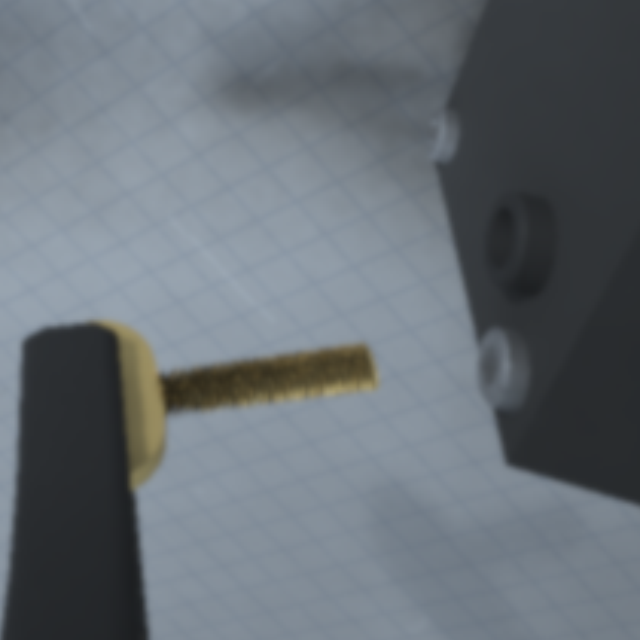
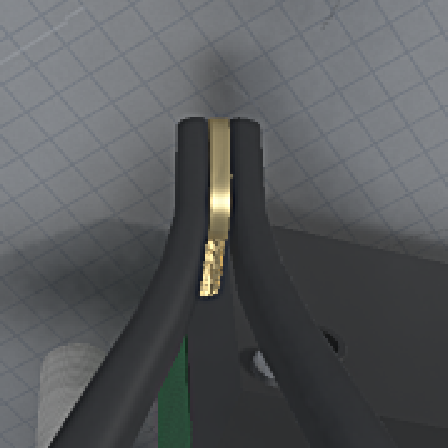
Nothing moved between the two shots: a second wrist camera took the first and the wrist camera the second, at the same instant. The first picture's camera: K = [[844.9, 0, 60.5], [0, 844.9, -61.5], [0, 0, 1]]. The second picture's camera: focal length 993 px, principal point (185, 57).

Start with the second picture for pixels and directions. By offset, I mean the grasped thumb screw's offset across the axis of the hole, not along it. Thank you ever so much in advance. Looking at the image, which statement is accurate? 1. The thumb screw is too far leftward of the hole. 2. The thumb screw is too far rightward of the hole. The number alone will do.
1
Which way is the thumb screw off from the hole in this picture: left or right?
left
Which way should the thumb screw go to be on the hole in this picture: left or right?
right
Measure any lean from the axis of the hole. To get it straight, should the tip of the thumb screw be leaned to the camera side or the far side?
Lean it 21° to the camera side.
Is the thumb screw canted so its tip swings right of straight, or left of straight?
Right
